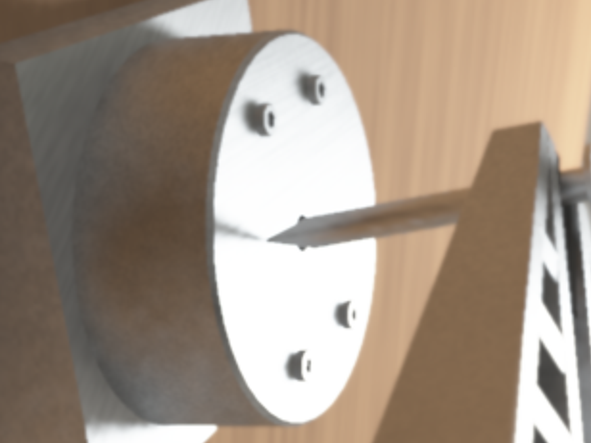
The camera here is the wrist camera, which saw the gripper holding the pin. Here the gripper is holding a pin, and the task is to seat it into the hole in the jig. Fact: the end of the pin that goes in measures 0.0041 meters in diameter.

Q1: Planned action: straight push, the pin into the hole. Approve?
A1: Not yet. Swing the pin's rear end 7 deg down in the image, pivoting on its tip. Move the pin 1 mm up in the image and 11 mm away from the camera. Then push it straight in.

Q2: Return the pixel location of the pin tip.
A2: (266, 240)

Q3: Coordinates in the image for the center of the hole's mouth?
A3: (302, 233)

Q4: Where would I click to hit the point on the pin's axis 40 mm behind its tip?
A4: (583, 184)

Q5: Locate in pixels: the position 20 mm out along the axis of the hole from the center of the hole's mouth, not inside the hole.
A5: (449, 228)

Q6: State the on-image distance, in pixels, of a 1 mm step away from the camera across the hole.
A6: 3.2

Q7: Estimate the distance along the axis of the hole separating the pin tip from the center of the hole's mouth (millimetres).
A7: 0 mm

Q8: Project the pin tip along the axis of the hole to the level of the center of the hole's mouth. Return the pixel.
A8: (265, 240)

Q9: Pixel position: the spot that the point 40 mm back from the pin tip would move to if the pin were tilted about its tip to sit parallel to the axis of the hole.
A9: (590, 229)

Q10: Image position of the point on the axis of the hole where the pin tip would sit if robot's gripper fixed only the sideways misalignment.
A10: (303, 233)
